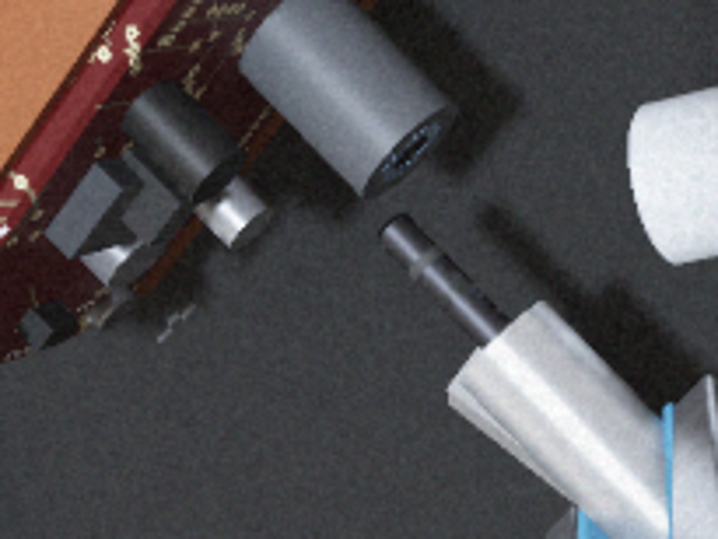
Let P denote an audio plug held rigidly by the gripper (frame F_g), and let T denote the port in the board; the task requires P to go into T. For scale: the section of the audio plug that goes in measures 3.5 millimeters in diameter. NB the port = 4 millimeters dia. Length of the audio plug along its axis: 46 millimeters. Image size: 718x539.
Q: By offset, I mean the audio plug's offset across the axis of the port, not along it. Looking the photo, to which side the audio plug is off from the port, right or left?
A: Left
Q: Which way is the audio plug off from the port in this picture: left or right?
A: left
